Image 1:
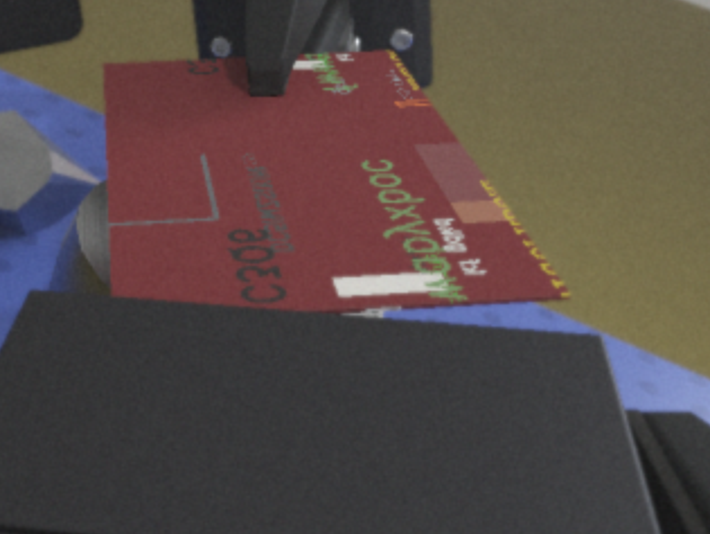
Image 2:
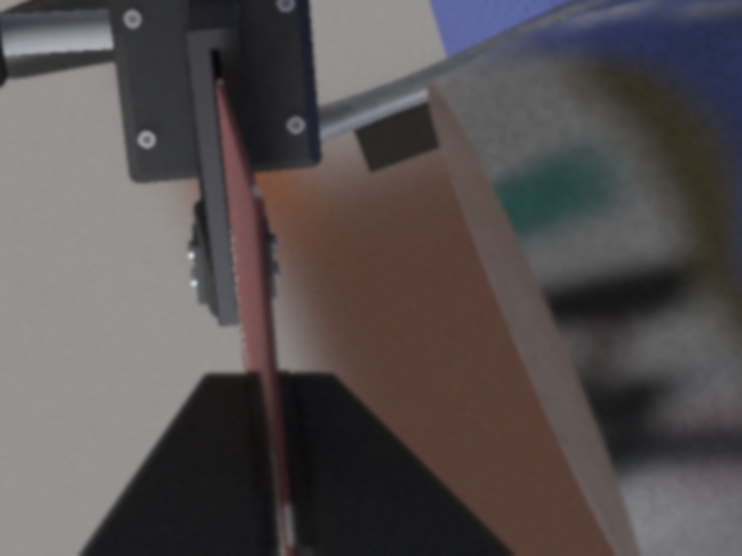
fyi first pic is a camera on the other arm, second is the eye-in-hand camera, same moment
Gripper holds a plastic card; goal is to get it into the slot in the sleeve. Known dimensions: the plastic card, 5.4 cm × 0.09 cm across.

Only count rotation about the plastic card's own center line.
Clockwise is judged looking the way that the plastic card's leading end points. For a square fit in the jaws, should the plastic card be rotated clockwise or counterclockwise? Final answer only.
Clockwise
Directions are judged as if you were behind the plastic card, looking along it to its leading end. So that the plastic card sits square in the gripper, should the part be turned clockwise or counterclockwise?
Clockwise
